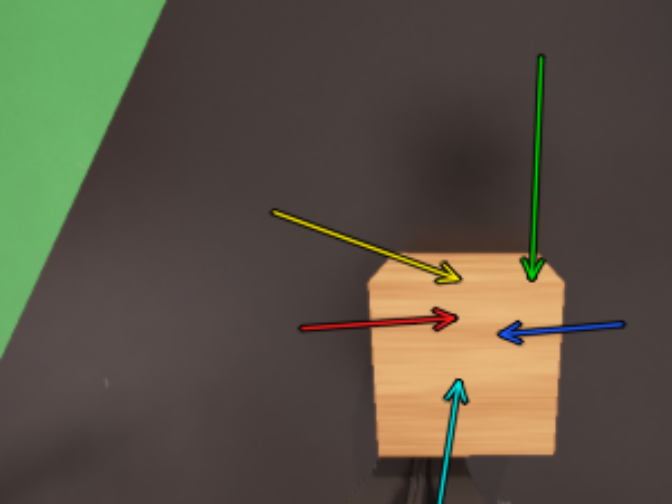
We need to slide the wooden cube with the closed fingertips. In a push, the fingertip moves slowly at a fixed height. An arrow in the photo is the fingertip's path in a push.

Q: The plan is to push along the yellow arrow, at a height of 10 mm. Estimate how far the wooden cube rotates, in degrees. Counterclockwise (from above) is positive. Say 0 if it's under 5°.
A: -48
